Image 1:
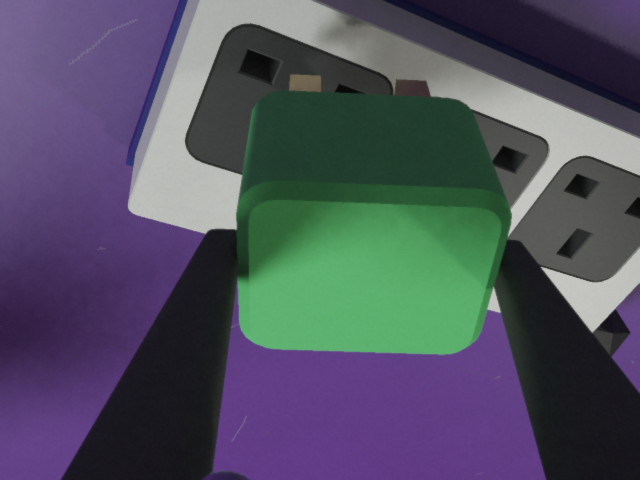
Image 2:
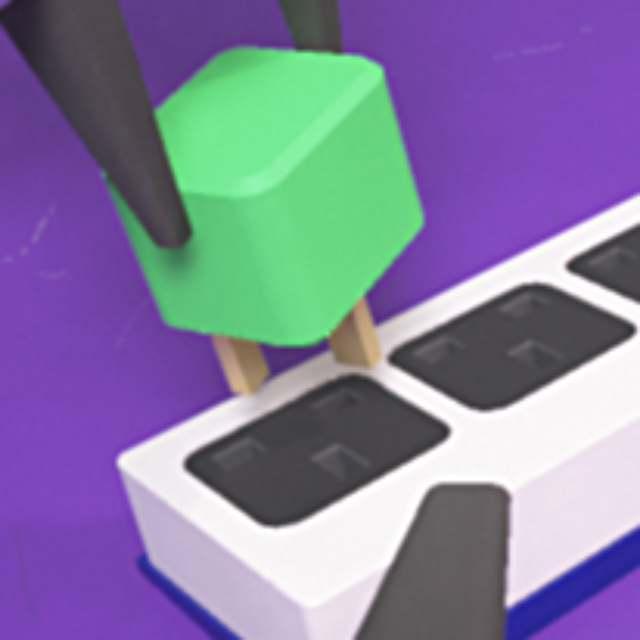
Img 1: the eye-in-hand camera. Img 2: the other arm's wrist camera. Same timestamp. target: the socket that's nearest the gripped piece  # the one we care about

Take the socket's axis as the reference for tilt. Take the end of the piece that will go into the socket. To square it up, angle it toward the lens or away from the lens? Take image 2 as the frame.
Toward the lens
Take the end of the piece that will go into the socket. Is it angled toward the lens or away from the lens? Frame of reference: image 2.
Away from the lens
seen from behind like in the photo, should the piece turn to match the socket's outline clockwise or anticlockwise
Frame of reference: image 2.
clockwise
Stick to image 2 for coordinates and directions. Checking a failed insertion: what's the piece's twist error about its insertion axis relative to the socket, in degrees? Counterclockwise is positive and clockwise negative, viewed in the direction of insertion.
22°
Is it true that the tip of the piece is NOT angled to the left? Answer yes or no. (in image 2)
yes
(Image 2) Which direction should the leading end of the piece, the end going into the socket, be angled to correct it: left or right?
left
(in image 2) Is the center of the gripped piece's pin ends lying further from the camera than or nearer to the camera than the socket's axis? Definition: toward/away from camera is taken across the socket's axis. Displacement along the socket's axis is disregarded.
further
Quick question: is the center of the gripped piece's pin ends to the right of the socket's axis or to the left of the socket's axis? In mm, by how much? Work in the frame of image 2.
5 mm right
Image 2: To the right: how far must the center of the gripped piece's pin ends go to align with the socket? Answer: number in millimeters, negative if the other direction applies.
-5
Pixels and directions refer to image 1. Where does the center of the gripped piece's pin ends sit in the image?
(353, 125)
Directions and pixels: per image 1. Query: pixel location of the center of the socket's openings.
(289, 119)
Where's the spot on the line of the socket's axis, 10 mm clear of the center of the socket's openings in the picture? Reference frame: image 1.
(293, 141)
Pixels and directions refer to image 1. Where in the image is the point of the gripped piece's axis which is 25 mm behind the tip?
(359, 189)
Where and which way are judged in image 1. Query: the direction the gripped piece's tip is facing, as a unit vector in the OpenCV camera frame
[0.00, -0.62, 0.79]
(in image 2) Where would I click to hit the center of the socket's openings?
(317, 446)
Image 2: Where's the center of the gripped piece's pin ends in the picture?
(326, 355)
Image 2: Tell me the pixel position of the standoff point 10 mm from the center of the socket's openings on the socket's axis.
(305, 400)
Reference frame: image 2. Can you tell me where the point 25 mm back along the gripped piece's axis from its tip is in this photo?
(287, 244)
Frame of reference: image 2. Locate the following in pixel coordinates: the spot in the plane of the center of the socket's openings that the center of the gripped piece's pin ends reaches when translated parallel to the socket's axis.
(337, 405)
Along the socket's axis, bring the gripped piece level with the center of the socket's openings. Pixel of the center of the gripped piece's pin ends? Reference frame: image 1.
(345, 102)
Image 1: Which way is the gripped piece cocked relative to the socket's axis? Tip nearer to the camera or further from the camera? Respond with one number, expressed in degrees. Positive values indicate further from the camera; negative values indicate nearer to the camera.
+2
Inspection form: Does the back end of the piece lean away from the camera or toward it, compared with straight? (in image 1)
The back end leans 2° toward the camera.
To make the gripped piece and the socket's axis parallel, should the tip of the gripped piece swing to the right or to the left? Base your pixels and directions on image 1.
left
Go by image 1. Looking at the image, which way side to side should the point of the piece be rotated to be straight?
Left
